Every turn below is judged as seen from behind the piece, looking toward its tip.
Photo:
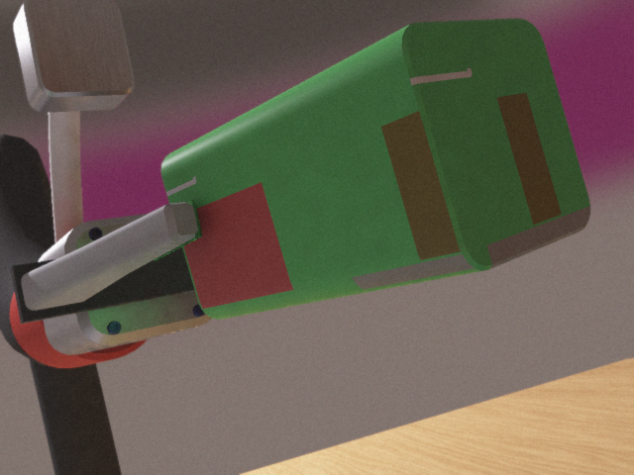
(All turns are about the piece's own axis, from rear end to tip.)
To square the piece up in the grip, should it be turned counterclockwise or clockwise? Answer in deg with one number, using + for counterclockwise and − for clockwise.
+6
